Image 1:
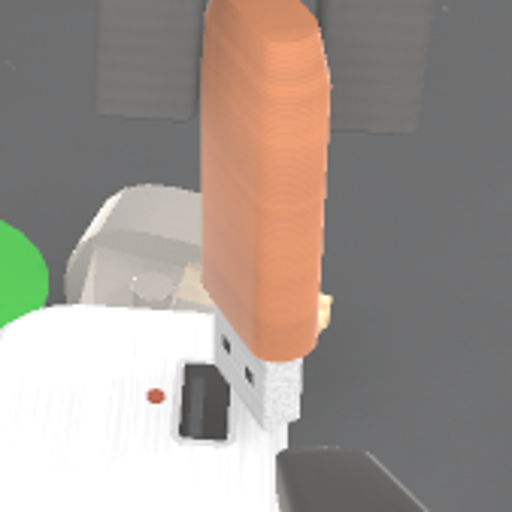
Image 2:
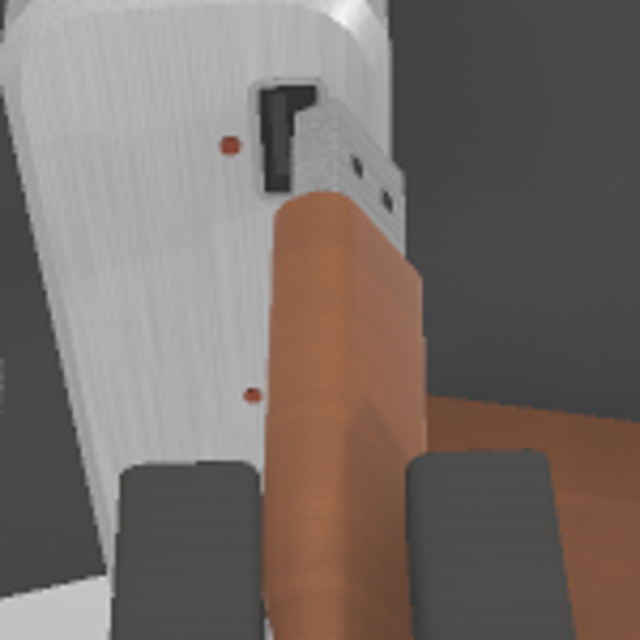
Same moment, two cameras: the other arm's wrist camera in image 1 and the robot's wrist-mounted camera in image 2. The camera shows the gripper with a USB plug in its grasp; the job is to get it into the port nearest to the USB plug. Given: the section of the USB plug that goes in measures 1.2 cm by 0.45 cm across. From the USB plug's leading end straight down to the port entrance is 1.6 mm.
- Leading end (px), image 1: (255, 390)
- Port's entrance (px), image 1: (205, 401)
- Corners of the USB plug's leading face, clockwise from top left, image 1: (211, 361), (248, 348), (300, 419), (263, 433)
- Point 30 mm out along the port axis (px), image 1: (222, 177)
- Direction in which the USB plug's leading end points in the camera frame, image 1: [0.06, 0.70, 0.71]
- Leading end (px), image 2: (349, 144)
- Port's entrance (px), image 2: (290, 141)
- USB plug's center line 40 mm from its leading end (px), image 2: (347, 535)
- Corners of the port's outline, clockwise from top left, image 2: (257, 86), (317, 83), (321, 192), (265, 195)
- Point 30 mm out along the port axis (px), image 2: (296, 393)
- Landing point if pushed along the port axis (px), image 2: (349, 132)
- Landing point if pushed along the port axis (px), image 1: (254, 400)

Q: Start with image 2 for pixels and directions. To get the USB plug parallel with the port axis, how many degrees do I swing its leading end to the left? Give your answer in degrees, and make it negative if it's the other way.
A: 2.6

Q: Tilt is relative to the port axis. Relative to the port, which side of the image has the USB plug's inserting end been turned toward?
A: Right

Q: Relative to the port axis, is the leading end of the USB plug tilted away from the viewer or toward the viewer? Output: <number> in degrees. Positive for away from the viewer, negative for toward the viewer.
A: -5.9

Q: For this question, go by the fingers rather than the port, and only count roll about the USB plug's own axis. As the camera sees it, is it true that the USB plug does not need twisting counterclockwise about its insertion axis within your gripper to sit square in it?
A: Yes

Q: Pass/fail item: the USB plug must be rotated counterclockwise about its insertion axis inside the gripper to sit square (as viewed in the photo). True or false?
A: False

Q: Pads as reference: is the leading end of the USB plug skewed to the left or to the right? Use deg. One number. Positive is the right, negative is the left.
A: 2.6

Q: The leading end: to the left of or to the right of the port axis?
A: Right

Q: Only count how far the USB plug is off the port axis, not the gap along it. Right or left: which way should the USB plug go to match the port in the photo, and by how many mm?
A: Left, 5.3 mm

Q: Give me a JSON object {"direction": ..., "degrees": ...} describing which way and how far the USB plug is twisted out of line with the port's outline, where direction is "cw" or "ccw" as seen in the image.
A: {"direction": "ccw", "degrees": 29.5}

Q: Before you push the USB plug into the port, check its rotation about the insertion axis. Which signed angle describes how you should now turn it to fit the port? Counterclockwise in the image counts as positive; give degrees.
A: -29.5°
